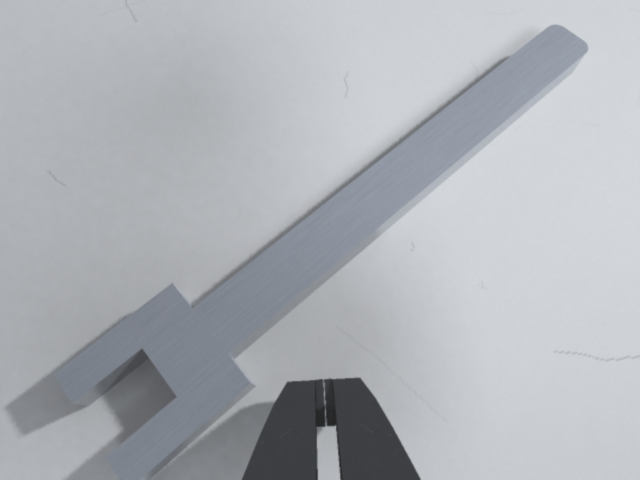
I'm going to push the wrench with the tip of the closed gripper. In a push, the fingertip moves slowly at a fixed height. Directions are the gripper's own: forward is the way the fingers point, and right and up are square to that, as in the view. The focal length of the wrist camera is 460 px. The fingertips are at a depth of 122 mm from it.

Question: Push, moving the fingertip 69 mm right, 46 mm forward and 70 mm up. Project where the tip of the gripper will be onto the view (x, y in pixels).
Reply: (515, 113)

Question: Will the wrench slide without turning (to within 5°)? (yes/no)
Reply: yes

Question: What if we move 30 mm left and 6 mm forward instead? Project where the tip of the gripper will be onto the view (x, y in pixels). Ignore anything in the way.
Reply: (216, 382)

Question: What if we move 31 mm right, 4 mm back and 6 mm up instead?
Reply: (444, 368)

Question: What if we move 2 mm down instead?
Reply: (324, 392)
